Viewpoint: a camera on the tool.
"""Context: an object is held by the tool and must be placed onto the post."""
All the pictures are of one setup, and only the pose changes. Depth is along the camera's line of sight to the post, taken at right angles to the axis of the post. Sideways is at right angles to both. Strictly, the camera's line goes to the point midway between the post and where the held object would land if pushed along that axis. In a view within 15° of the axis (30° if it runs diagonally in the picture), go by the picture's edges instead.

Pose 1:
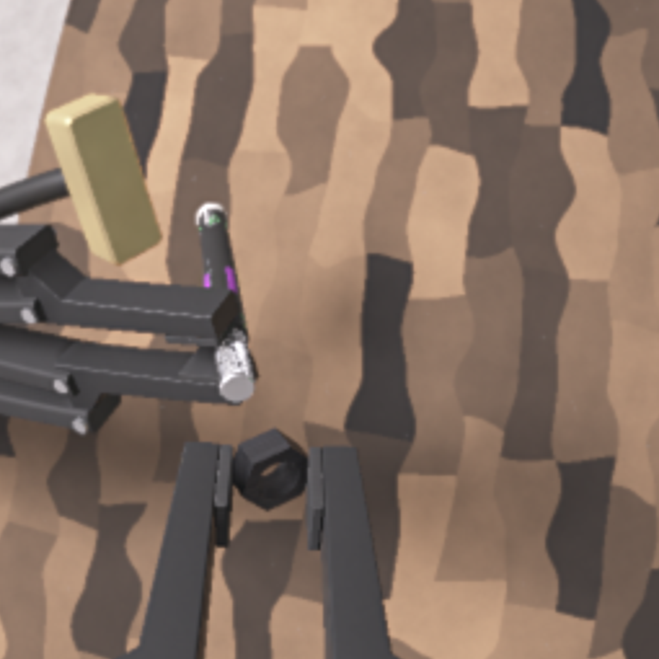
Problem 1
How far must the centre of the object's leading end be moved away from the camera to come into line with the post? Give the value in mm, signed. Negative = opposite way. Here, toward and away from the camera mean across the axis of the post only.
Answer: 4.3
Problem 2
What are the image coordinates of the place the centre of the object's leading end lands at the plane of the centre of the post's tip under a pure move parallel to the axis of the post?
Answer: (247, 371)
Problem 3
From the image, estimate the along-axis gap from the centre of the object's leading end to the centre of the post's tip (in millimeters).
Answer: 29.1 mm

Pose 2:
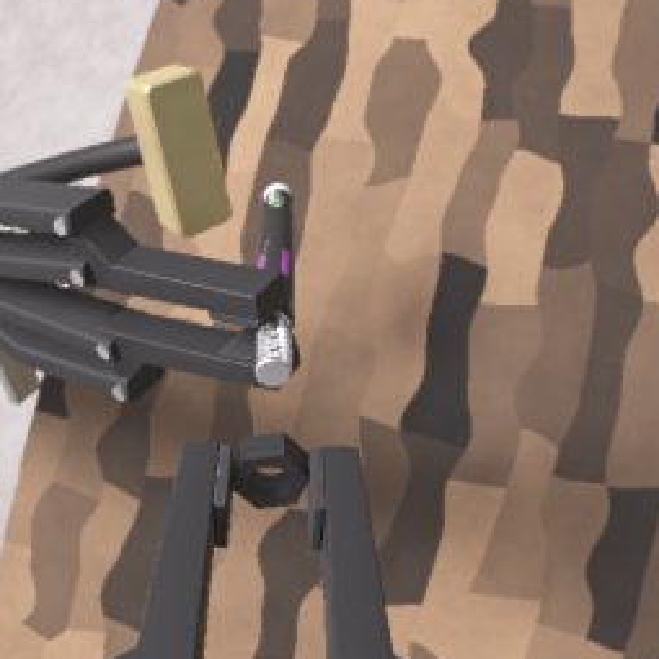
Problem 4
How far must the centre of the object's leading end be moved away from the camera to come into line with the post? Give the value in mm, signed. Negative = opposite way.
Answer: 0.0
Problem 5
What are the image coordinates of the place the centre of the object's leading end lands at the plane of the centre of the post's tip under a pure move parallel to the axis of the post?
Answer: (273, 373)
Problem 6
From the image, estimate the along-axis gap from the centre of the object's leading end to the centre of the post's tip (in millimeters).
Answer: 27.0 mm

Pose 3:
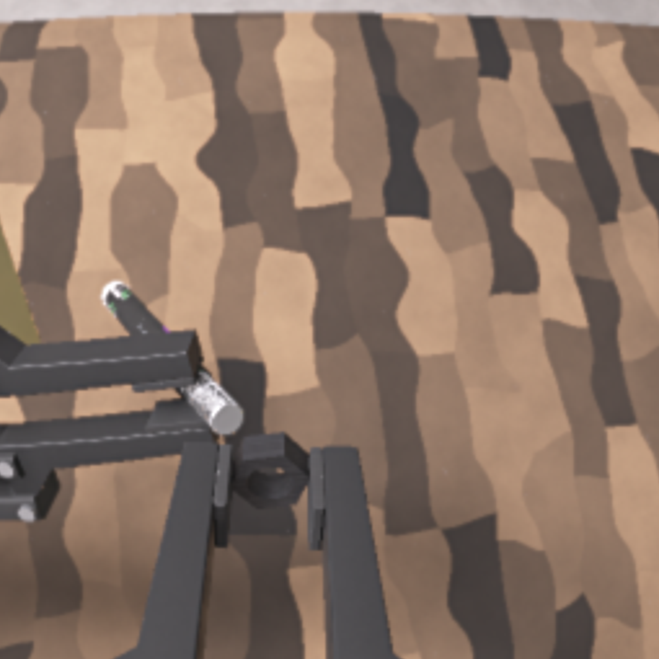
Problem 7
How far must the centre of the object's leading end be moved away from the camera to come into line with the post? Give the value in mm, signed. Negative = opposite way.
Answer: 3.3
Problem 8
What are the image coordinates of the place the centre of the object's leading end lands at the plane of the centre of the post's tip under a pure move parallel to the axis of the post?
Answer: (221, 407)
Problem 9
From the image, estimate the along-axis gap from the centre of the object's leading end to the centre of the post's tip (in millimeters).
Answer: 24.2 mm
